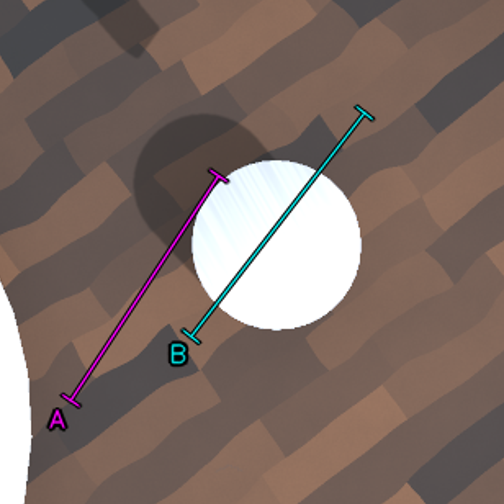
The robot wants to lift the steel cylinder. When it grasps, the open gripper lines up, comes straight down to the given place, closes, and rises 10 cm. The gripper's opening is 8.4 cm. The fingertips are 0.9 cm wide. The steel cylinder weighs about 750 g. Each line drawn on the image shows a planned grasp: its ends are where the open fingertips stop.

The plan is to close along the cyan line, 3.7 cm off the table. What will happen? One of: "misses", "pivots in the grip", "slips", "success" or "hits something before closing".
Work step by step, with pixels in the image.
Open fingertips: (191, 336) and (364, 113)
Way in: clear.
The fingers overlap it by 2.3 cm from their tips.
Width at the pads: 4.5 cm
Once gripped, the pads press on it head-on.
Weight: about 750 g
Center of mass: (269, 247), 0.2 cm horizontally from the middle of where it's gripped
The pads can hold that.
Answer: success
